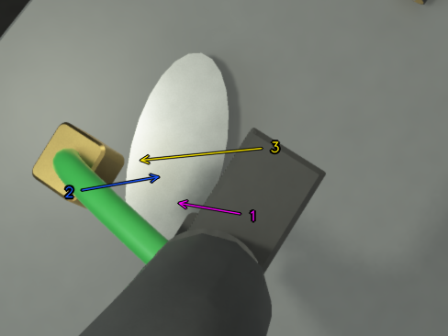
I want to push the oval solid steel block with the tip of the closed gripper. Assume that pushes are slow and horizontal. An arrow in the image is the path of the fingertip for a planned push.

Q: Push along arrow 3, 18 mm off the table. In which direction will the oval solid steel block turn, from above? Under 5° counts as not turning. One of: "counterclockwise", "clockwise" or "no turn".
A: no turn
